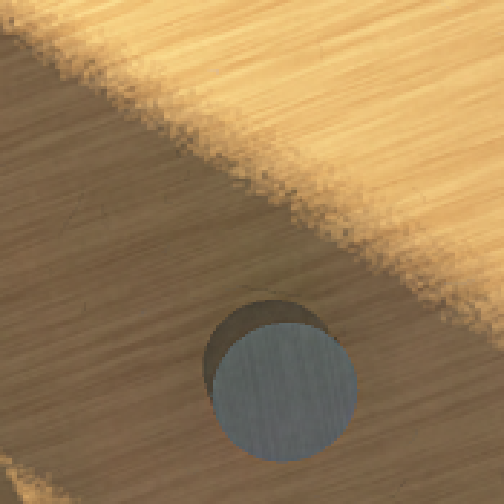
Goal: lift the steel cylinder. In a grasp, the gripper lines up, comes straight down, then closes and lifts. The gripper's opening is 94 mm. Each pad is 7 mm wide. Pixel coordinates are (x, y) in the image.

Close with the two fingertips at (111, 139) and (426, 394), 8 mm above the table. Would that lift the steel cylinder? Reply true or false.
false
